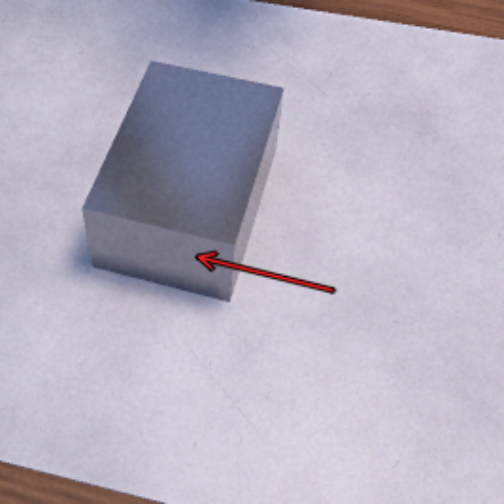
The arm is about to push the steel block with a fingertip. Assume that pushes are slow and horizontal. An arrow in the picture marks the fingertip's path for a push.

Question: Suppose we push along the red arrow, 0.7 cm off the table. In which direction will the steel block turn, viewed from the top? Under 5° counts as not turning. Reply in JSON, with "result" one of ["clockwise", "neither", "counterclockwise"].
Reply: {"result": "clockwise"}
